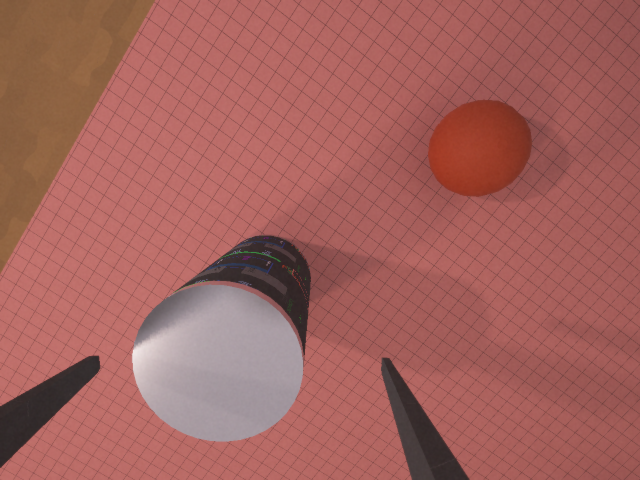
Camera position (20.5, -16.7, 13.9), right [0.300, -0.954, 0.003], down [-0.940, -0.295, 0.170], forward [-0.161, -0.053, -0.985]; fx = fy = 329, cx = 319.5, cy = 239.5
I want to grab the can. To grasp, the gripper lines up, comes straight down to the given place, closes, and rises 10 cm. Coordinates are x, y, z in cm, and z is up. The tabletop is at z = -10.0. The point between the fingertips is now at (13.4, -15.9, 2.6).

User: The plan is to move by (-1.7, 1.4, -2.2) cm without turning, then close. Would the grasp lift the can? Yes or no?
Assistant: Yes
